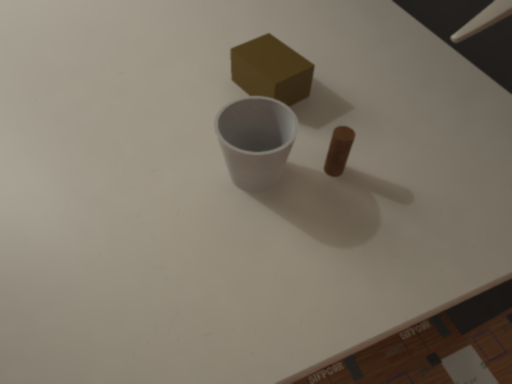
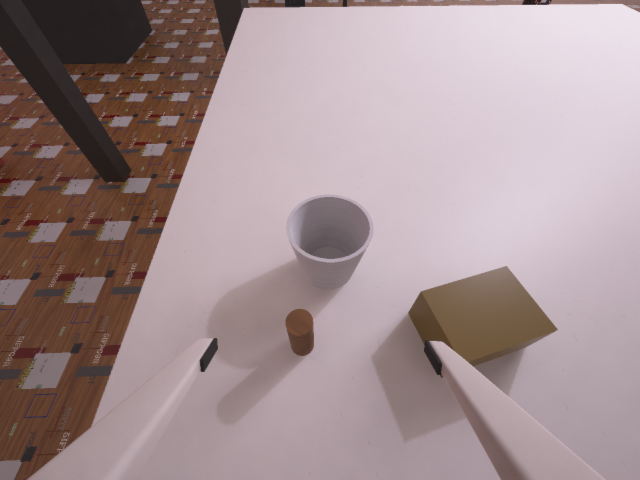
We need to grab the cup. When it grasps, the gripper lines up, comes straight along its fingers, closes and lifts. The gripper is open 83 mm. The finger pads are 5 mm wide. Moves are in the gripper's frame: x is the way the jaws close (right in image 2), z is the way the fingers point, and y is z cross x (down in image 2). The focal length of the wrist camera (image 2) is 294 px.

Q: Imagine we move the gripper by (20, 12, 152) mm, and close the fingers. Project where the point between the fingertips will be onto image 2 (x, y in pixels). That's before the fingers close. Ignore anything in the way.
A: (343, 260)

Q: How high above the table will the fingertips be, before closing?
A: 57 mm

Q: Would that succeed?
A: No

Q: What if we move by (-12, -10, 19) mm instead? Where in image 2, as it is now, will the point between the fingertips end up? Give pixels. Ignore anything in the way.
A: (295, 300)

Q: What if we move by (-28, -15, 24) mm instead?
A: (262, 285)
